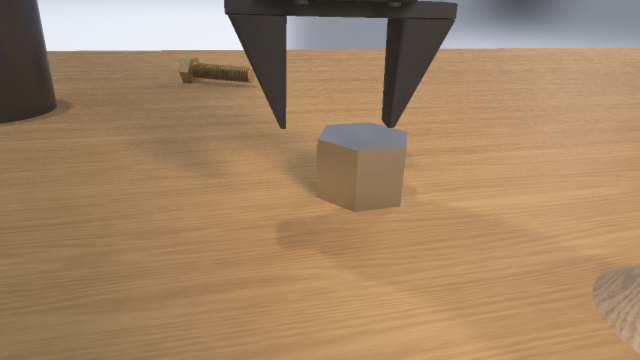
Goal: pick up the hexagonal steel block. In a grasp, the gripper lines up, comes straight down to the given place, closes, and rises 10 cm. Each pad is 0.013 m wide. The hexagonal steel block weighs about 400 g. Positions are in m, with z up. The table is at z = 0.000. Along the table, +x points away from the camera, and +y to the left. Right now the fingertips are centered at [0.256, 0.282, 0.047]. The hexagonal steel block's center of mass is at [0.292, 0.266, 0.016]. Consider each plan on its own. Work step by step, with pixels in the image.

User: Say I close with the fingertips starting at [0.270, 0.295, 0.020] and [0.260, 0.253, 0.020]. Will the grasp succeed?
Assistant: Open fingertips: [305, 169] and [397, 180]
Their height above the table: 0.020 m
Way in: clear.
The fingers overlap it by 0.011 m from their tips.
They meet a corner or a slope.
That's too steep for friction to hold.
Answer: No

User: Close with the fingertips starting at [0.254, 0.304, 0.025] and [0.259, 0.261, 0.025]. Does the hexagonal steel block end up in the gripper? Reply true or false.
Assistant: Open fingertips: [285, 174] and [381, 172]
Their height above the table: 0.025 m
Way in: clear.
Between the pads: nothing. They close 0.003 m to the side of it.
Answer: false
